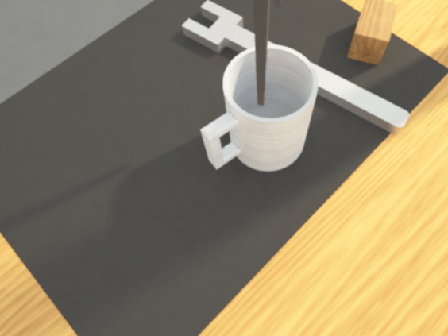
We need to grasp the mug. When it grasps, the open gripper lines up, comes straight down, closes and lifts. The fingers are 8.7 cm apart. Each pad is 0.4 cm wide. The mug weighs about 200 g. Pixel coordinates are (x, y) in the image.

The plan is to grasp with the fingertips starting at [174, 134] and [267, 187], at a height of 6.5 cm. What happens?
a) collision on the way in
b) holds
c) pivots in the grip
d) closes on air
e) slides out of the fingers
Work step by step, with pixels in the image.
Way in: clear.
Between the pads: nothing. They close 0.5 cm to the side of it.
Answer: d
